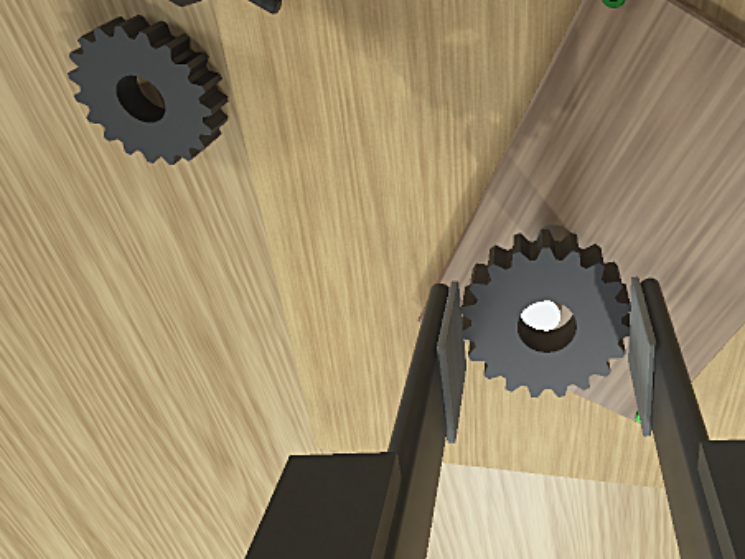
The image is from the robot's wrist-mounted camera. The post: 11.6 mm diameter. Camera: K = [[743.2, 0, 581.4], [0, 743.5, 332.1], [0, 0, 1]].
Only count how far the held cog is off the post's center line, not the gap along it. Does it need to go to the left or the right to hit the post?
left
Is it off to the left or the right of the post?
right
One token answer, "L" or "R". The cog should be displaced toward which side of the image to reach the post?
L
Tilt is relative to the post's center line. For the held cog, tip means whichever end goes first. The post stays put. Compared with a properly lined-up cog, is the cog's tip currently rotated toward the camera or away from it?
The tip is rotated 9° away from the camera.
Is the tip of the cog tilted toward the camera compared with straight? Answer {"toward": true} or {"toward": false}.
{"toward": false}
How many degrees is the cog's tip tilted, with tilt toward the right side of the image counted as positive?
-7°
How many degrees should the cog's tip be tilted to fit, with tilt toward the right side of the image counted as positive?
7°
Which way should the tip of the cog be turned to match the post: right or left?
Right
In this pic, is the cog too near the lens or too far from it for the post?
Too near
